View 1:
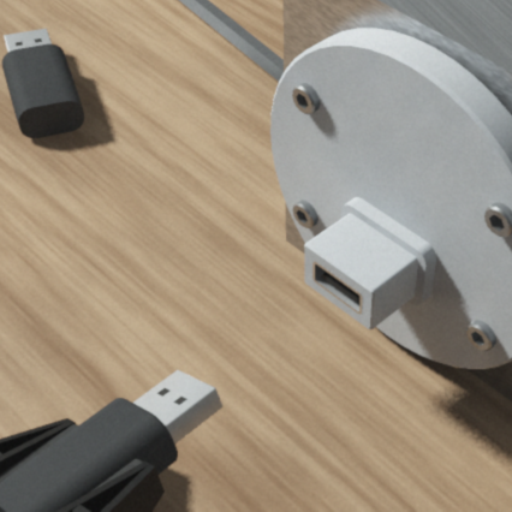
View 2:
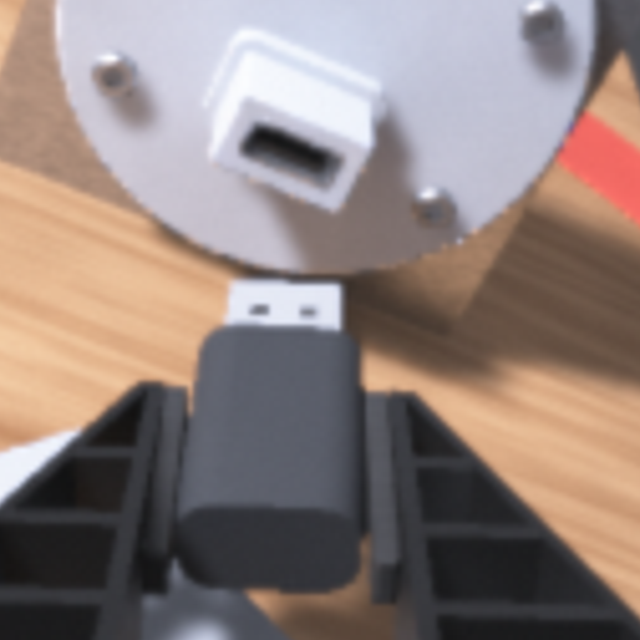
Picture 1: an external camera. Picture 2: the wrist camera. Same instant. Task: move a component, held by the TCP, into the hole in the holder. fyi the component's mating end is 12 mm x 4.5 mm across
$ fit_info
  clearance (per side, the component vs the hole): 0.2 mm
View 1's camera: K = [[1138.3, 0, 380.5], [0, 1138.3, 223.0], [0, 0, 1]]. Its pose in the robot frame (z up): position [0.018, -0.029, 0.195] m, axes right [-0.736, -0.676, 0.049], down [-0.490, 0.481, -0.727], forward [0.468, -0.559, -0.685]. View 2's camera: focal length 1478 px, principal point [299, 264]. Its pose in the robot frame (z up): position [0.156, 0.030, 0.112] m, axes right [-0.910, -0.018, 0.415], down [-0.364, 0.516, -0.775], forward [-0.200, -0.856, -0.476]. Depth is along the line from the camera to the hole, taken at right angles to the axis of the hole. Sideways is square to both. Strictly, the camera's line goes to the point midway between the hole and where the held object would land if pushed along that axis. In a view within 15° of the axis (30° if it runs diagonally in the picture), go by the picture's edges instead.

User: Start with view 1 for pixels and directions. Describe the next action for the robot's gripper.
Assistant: Roll the component 22 degrees clockwise, as seen from its back end. Then push it straight in.
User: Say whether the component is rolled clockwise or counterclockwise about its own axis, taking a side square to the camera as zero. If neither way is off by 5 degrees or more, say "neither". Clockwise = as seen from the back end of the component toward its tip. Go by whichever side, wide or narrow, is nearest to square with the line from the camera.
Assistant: clockwise
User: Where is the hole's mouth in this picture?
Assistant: [337, 287]
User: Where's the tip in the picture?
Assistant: [200, 387]
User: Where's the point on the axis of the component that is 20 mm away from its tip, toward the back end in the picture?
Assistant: [111, 455]
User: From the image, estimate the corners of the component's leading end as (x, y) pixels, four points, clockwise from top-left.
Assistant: [177, 368], [216, 387], [224, 407], [185, 388]
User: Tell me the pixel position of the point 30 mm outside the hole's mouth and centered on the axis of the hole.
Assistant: [223, 371]
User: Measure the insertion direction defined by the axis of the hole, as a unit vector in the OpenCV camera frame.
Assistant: [0.68, -0.48, 0.56]
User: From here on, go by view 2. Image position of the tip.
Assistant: [285, 298]
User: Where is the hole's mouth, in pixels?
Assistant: [291, 154]
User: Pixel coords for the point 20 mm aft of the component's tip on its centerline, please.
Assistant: [277, 410]
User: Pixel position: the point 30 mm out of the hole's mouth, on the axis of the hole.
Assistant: [285, 274]
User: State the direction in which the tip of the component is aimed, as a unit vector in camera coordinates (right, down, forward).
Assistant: [0.03, -0.53, 0.84]
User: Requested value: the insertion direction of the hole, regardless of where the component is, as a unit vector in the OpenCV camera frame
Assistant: [0.02, -0.52, 0.86]
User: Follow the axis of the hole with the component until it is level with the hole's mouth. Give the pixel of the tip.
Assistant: [292, 154]
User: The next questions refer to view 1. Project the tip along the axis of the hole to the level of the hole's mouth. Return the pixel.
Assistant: [337, 287]
